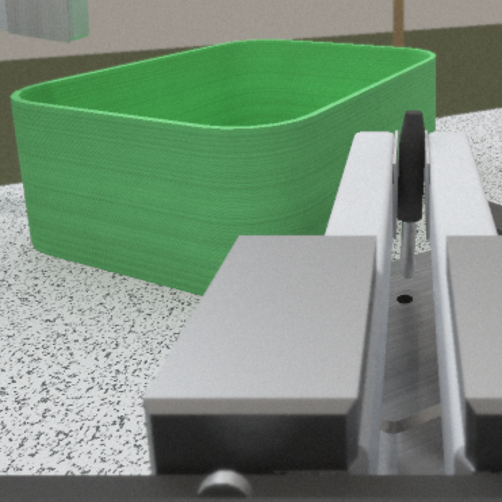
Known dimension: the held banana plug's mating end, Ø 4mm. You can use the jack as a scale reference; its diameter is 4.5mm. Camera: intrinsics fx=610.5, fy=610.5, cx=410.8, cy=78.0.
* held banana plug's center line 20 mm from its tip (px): [409, 210]
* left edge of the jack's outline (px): [396, 299]
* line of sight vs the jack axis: 58°
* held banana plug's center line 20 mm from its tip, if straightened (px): [406, 210]
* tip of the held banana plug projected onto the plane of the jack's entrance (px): [406, 288]
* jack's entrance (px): [404, 299]
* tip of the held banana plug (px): [406, 276]

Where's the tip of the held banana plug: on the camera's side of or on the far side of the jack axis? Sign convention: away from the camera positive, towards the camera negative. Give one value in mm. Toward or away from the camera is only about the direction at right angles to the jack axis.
5.4

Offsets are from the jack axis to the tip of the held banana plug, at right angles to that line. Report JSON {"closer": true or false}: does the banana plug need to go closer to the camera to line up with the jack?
{"closer": true}
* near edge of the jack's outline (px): [404, 304]
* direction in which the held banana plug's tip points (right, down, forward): [-0.04, 0.98, 0.21]

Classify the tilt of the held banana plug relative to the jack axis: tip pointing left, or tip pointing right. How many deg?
2° left

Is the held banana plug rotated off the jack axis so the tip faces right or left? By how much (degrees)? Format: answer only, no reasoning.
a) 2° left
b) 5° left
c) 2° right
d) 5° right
a

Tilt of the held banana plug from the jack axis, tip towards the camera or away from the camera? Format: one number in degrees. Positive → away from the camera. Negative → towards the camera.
0
